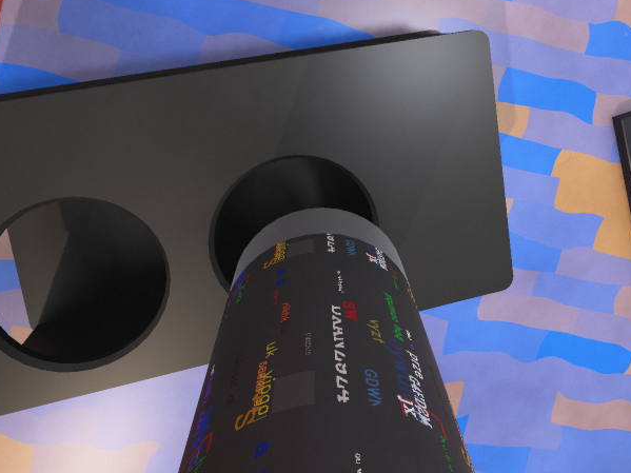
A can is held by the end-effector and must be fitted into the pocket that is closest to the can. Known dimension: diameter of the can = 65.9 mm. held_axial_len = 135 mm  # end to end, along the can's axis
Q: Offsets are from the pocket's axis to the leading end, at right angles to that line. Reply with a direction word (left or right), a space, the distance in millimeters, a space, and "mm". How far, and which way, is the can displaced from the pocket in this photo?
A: right 6.1 mm
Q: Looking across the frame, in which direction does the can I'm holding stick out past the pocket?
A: To the right.
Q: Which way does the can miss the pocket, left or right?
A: right
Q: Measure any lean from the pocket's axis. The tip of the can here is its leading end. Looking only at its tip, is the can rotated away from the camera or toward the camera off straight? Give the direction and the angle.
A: Toward the camera, 2.7°
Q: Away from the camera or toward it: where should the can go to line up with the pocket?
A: Toward it
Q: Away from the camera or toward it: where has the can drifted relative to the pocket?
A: Away from it
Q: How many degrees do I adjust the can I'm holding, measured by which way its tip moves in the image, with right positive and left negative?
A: -5.8°
